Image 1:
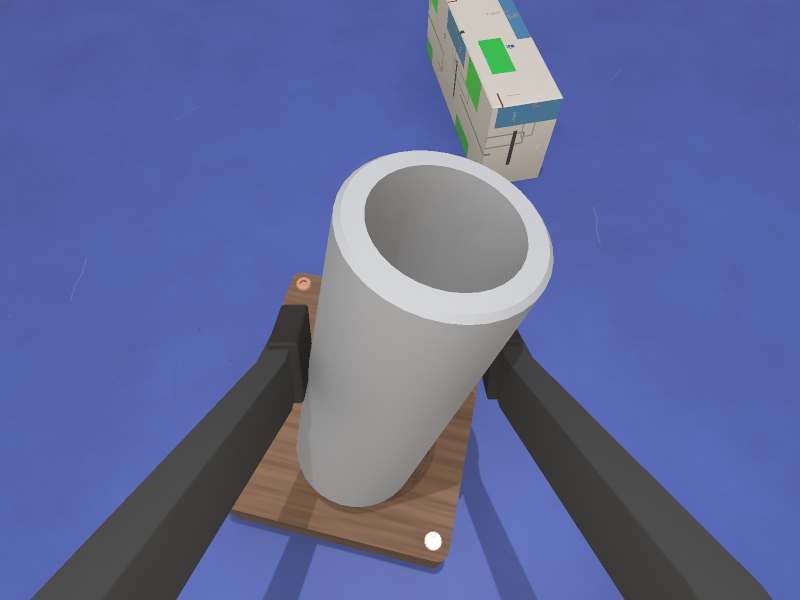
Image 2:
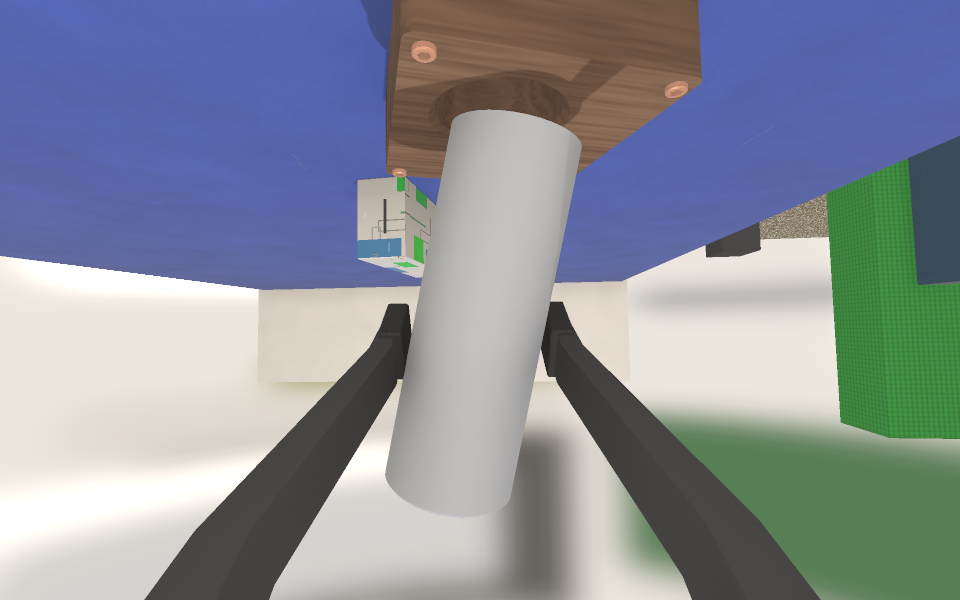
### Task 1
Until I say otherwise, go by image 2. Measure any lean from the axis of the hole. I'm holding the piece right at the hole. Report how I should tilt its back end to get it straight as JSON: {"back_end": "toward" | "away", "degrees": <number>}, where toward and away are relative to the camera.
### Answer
{"back_end": "toward", "degrees": 5}
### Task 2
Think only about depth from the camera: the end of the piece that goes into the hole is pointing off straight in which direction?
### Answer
Toward the camera
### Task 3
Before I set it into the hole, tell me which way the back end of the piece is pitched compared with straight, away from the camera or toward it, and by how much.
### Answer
Away from the camera by 5°
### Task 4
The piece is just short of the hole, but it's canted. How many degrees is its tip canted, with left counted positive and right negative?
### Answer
-12°
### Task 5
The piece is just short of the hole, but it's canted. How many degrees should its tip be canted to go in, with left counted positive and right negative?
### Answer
+12°
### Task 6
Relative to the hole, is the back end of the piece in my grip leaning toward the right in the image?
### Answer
No
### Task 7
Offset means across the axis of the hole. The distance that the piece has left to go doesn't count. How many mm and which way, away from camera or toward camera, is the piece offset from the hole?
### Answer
4.4 mm toward the camera.
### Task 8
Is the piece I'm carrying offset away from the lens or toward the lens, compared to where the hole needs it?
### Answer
It's offset toward the lens.
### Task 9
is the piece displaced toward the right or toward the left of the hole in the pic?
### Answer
toward the right
